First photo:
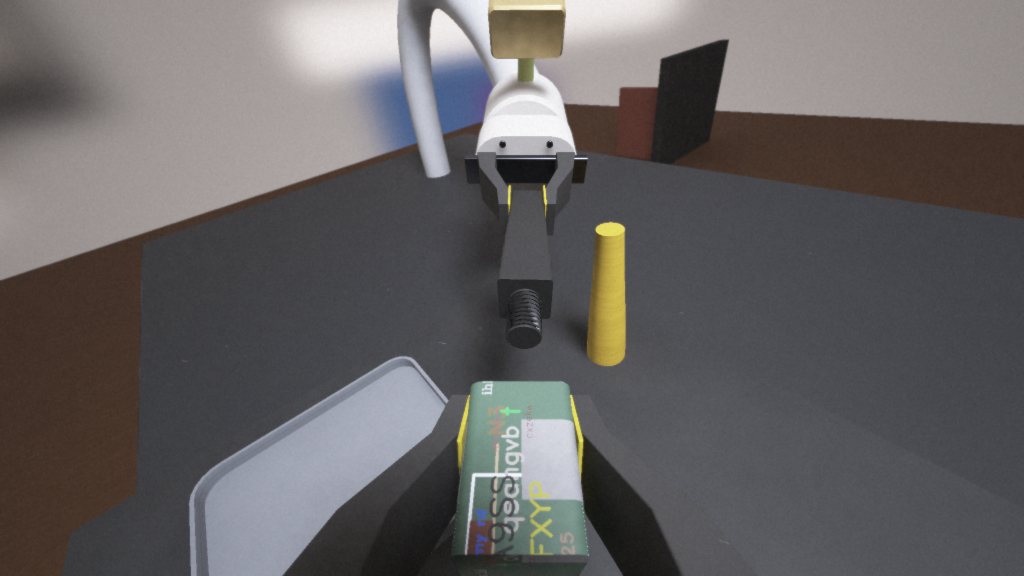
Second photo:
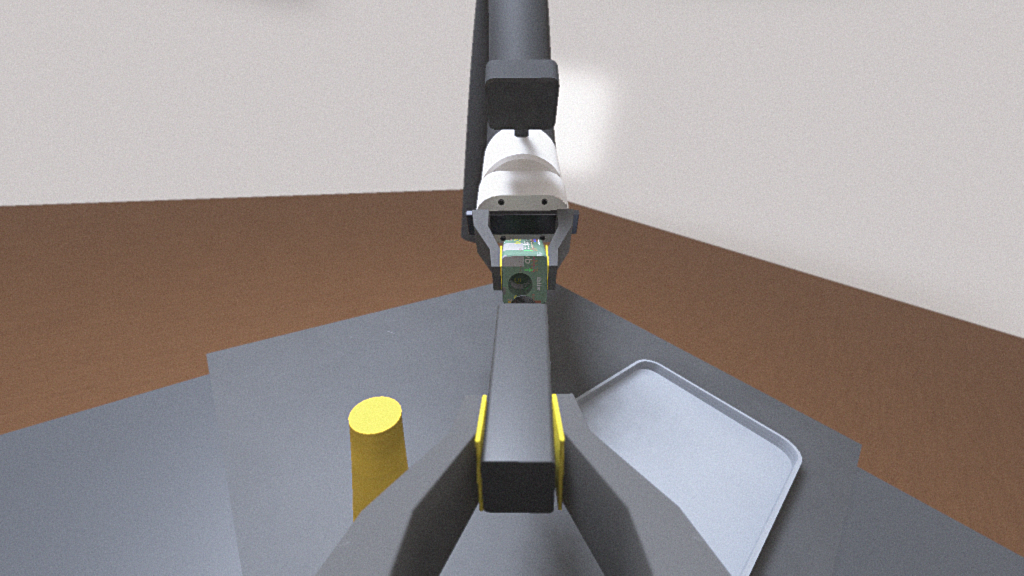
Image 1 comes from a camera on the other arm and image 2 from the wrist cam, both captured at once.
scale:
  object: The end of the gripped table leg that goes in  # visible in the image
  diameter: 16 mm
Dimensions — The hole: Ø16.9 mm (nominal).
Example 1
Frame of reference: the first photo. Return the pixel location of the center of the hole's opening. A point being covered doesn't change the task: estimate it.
(528,414)
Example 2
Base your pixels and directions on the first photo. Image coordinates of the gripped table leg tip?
(523,338)
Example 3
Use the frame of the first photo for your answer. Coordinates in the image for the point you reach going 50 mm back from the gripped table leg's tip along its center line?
(525,266)
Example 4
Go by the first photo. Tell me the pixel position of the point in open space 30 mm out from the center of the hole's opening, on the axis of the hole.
(527,346)
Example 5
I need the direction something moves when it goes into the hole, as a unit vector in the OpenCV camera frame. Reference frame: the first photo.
[0.00, 0.68, -0.74]
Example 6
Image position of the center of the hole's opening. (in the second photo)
(520,284)
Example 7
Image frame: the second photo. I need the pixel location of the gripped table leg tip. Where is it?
(523,307)
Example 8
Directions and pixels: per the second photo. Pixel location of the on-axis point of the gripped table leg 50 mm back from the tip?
(521,352)
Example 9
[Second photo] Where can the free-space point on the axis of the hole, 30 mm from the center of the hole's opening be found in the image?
(520,302)
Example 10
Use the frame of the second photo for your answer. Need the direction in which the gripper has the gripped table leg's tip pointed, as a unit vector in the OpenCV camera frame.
[0.02, -0.38, 0.92]
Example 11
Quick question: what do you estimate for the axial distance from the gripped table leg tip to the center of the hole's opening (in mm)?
35.3 mm
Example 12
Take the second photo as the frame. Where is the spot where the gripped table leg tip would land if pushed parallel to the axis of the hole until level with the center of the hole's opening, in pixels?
(522,286)
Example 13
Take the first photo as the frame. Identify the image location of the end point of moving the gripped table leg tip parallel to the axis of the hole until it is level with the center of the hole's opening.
(524,415)
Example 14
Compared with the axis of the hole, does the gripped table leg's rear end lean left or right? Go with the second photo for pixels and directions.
Left
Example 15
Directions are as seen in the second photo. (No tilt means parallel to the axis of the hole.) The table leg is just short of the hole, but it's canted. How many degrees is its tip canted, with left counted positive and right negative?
-2°
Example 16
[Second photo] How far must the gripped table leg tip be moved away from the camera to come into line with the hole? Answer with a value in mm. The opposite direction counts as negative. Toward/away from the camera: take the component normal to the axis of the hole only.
-1.0
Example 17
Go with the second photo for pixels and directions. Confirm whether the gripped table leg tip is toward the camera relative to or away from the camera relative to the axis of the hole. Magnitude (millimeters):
Away, 1.0 mm
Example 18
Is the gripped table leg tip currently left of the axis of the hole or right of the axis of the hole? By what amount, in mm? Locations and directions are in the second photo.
Right, 1.4 mm
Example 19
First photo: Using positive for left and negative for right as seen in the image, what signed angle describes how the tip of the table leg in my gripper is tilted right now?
2°
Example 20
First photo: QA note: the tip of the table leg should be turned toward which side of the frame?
Right
